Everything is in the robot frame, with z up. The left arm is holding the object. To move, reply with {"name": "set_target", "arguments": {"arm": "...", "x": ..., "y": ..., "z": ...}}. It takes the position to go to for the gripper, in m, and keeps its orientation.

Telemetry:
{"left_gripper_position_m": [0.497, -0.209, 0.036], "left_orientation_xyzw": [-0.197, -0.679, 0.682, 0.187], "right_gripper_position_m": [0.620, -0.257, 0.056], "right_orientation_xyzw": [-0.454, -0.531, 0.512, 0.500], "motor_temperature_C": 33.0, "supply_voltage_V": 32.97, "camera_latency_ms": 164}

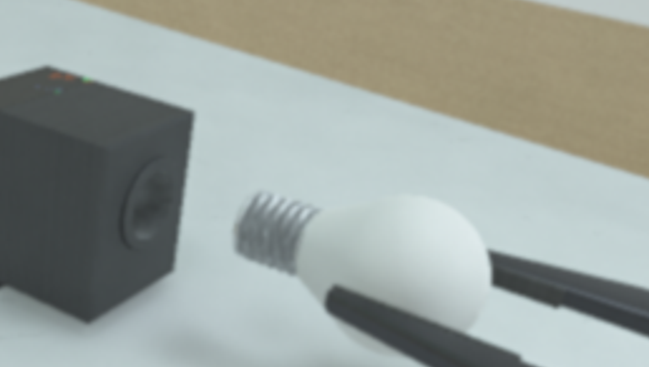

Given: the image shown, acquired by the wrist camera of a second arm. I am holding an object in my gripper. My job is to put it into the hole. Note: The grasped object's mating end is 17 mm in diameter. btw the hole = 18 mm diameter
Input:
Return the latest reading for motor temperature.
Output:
33.0 C
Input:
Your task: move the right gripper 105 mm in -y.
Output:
{"name": "set_target", "arguments": {"arm": "right", "x": 0.620, "y": -0.362, "z": 0.056}}
